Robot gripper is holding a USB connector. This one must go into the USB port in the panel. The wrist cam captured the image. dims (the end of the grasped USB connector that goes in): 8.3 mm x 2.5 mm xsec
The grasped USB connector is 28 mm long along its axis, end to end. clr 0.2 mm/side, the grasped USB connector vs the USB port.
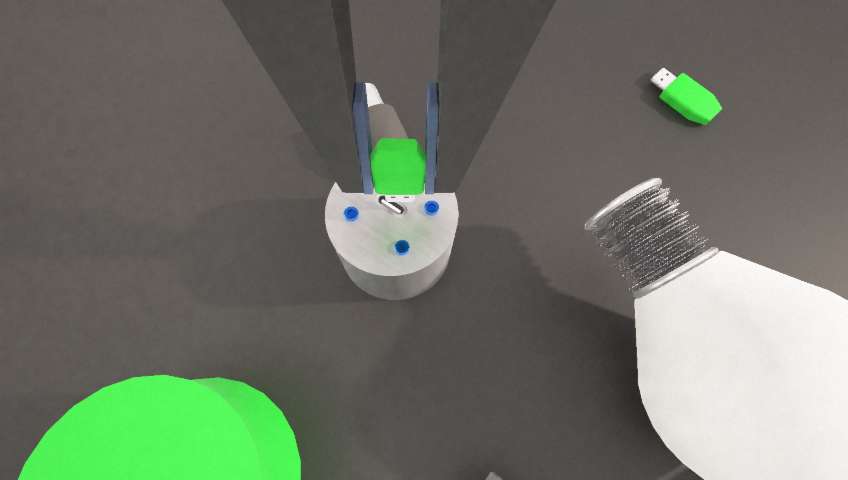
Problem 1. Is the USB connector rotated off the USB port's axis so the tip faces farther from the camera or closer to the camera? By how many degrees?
1° closer
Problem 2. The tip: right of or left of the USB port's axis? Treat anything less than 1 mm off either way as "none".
Right
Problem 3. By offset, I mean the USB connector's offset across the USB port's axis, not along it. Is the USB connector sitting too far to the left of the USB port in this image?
No
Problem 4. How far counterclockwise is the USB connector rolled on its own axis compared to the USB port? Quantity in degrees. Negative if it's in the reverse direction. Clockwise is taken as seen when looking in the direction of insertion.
+35
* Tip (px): (400, 198)
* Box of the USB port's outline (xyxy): [378, 195, 403, 214]
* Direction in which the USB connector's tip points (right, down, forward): [-0.01, 0.35, 0.94]
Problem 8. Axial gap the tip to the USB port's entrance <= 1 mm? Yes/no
No
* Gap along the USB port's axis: 4.3 mm
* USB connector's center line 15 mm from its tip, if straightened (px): (398, 173)
